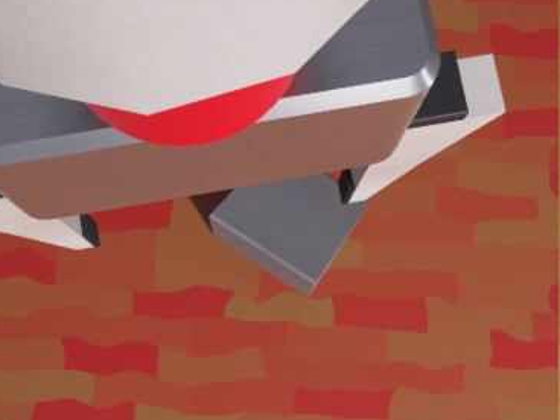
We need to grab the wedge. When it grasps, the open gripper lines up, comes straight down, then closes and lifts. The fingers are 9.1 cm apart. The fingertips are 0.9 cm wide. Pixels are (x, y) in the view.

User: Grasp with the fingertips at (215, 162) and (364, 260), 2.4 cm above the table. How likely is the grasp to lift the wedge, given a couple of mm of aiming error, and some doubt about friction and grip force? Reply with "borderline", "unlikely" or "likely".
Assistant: likely
